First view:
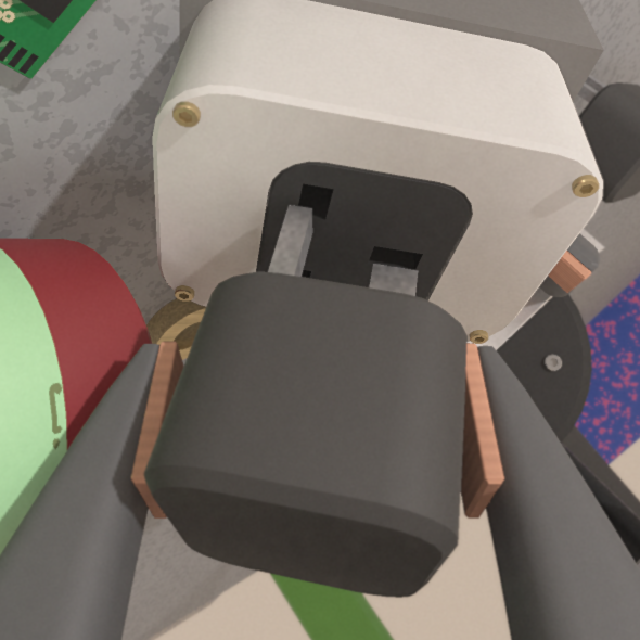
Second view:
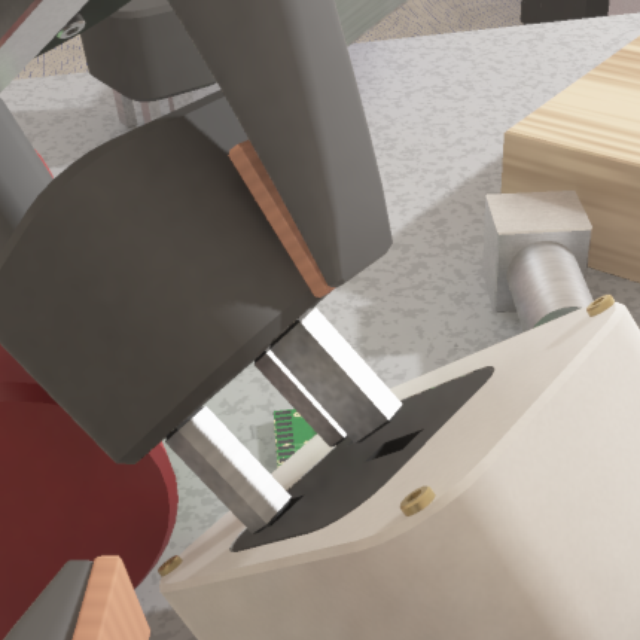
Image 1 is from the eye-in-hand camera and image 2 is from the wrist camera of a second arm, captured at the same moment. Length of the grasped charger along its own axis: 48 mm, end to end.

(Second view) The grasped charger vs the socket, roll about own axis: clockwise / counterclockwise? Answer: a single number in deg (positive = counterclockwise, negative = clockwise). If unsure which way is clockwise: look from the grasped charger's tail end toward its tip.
9.5

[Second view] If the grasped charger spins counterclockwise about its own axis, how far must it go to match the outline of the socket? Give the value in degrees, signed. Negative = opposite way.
-9.5

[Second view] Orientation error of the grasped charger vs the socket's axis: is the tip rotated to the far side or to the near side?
Near side

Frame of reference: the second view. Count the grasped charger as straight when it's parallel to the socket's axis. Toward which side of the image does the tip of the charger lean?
Right

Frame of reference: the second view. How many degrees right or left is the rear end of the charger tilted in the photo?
7.3° left.

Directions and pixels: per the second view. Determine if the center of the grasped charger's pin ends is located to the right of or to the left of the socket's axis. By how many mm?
0.8 mm left

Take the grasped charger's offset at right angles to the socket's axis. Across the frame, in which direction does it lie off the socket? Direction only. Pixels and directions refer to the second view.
left
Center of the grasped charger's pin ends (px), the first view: [353, 265]
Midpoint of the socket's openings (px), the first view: [355, 252]
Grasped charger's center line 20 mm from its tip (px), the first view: [334, 362]
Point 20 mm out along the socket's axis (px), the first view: [353, 346]
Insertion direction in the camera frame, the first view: [0.05, -0.75, 0.66]
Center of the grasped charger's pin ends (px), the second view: [349, 448]
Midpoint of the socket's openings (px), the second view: [362, 456]
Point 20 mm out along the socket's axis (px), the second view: [282, 343]
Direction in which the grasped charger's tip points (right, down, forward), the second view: [0.66, 0.74, 0.15]
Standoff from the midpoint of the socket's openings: 2.2 mm
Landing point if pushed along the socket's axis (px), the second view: [358, 460]
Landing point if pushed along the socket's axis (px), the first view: [354, 255]

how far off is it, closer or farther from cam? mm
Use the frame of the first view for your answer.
farther, 0.9 mm

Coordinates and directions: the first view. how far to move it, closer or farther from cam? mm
closer, 0.9 mm
